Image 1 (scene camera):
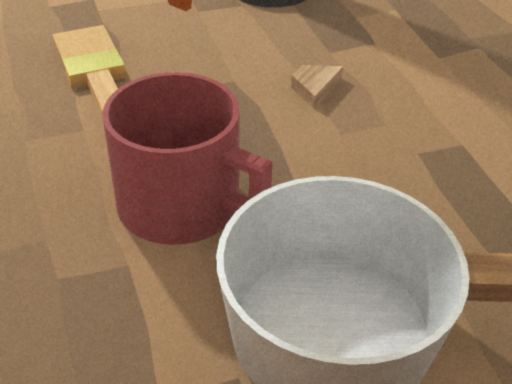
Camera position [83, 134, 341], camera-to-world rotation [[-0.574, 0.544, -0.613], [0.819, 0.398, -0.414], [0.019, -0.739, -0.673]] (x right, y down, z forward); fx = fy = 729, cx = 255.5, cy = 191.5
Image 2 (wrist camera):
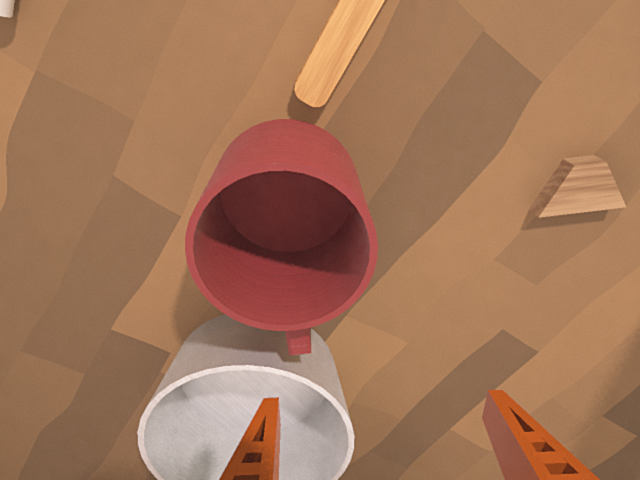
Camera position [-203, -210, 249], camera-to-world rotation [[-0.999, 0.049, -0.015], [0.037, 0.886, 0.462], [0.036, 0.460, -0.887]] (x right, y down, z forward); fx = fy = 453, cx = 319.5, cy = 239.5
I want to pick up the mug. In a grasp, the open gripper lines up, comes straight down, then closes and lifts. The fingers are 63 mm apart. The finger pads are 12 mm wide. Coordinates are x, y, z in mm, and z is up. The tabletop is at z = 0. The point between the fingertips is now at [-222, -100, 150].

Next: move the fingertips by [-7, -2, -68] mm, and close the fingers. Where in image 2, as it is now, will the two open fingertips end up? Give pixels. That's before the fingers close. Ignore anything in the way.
[303, 283] and [446, 279]

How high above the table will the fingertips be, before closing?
82 mm

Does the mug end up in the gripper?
No.

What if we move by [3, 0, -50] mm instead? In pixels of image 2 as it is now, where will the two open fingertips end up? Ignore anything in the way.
[277, 313] and [433, 309]

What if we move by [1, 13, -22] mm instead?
[283, 388] and [456, 382]

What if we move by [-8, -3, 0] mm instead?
[305, 403] and [511, 396]
